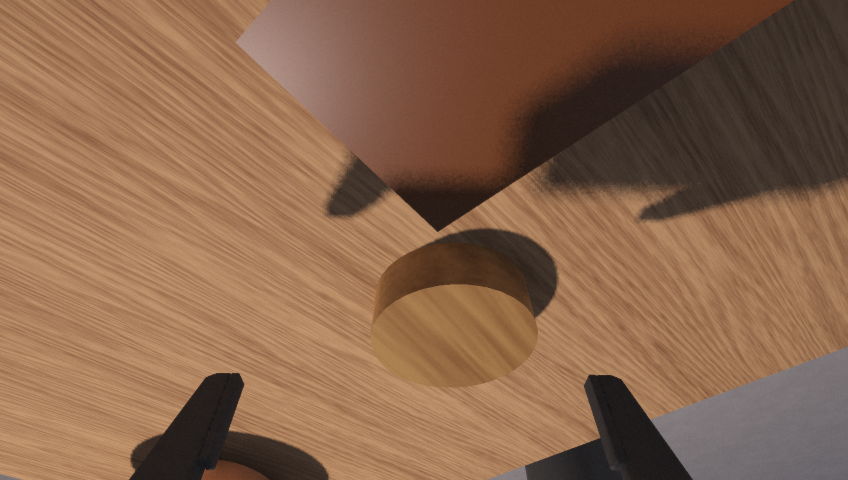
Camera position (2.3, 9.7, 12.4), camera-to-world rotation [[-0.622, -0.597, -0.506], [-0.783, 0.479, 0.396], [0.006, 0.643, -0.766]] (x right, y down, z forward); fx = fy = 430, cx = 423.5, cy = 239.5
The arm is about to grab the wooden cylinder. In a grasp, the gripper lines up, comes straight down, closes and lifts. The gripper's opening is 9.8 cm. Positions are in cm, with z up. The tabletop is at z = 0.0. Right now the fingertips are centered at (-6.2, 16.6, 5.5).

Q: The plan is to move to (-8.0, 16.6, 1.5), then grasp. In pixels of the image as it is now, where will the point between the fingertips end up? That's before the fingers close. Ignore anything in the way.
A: (446, 304)

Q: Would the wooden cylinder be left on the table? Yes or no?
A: No

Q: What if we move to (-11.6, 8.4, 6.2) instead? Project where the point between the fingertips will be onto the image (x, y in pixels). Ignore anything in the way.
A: (789, 379)

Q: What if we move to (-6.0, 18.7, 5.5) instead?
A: (357, 400)

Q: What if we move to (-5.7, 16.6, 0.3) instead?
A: (408, 248)
